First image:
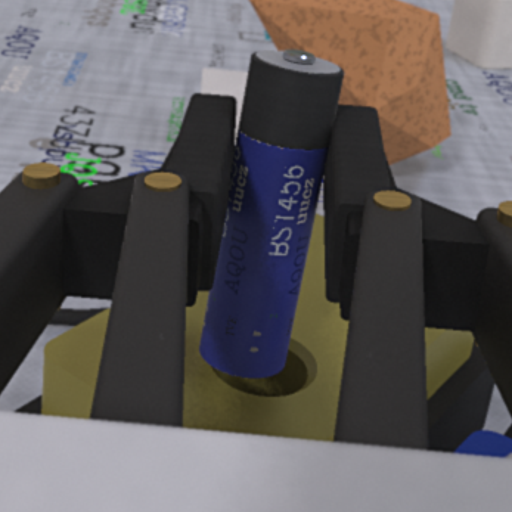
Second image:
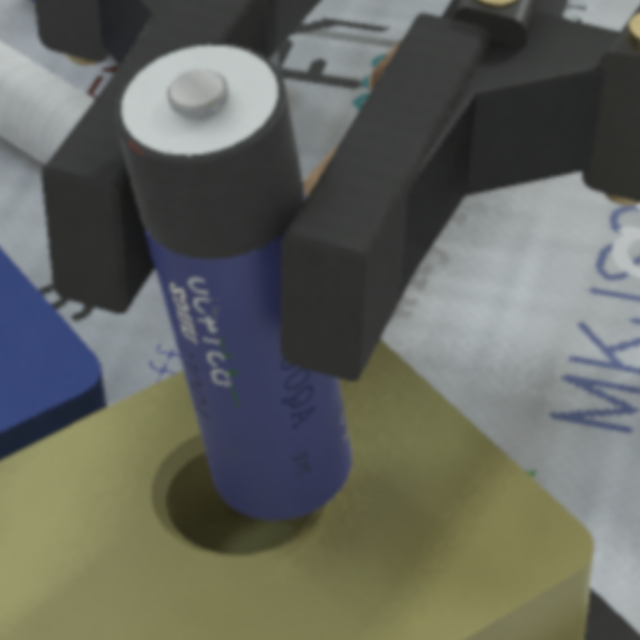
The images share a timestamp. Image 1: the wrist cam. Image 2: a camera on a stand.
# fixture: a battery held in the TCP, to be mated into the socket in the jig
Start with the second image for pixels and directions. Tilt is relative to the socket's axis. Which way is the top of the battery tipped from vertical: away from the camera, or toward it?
toward
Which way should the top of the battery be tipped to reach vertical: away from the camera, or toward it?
away
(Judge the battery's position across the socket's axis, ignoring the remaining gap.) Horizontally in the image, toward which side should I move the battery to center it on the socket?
The left.
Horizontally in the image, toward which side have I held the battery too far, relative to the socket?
The right.
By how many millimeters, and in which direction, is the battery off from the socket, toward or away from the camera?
0.7 mm away from the camera
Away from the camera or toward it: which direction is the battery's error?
Away from the camera.
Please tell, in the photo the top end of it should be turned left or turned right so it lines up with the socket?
right
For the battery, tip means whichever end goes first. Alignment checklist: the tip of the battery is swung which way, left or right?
right
